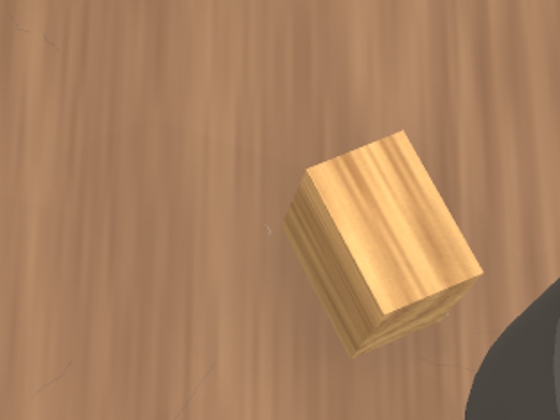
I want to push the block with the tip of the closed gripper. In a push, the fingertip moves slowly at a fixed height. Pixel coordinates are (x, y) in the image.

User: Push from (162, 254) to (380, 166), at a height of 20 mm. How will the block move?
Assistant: It slides, and turns clockwise by about 75° (seen from above).
